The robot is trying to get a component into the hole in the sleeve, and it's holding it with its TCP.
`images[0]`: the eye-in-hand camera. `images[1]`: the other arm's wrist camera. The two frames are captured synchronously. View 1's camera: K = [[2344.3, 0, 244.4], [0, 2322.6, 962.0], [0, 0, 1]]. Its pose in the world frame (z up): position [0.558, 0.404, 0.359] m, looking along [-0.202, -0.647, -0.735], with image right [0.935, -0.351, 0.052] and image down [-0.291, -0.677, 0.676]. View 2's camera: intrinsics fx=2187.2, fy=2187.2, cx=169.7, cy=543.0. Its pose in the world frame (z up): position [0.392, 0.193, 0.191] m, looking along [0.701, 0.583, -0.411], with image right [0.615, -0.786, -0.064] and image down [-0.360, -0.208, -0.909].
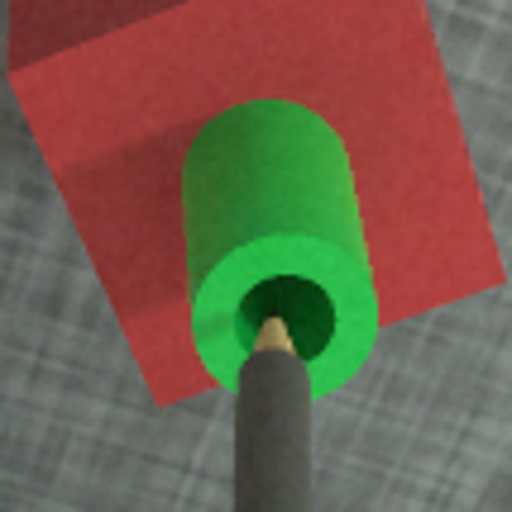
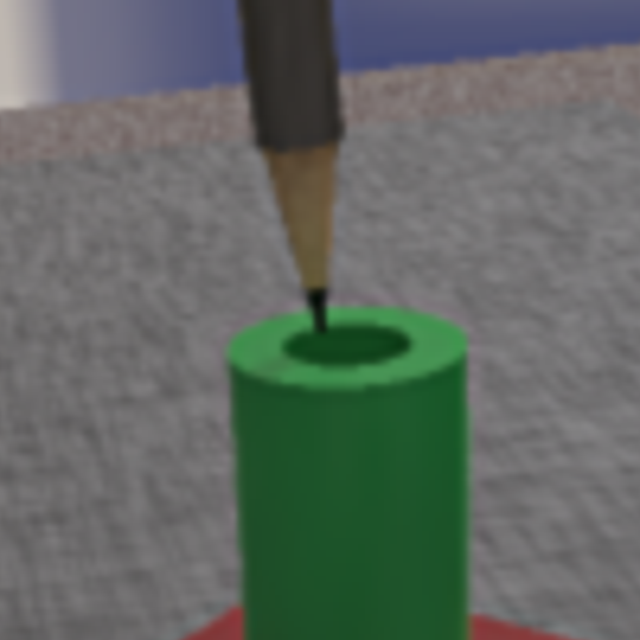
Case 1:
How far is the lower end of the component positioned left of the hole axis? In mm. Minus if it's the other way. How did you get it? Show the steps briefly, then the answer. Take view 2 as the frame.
Leading end at [321, 332], hole at [347, 344]
Gap along the axis ≈ 0.9 mm
Pushed straight in, it lands at [321, 342]
Its miss has a component of 25.5 px left
Scale that way ≈ 12.24 px/mm
Offset = 25.5 / 12.24 = 2.1 mm
Answer: 2.1
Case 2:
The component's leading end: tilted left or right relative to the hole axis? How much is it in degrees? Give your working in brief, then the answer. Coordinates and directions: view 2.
Leading end at [321, 332]
20 mm back along its center line: [294, 91]
If it were straight, that would be at [311, 89]
The difference has a component of 17.9 px left
At about 12.82 px/mm, that's 17.9 / 12.82 = 1.4 mm
Its tail end leans asin(1.4 / 20) = 4° that way, so its leading end points right
Answer: right, 4°
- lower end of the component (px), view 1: [273, 310]
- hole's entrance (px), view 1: [285, 322]
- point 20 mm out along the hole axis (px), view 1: [298, 416]
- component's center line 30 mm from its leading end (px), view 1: [272, 449]
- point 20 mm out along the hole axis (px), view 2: [339, 101]
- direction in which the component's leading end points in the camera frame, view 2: [0.13, 0.90, 0.41]
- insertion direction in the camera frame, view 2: [0.06, 0.91, 0.41]
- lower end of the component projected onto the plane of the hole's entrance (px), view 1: [273, 306]
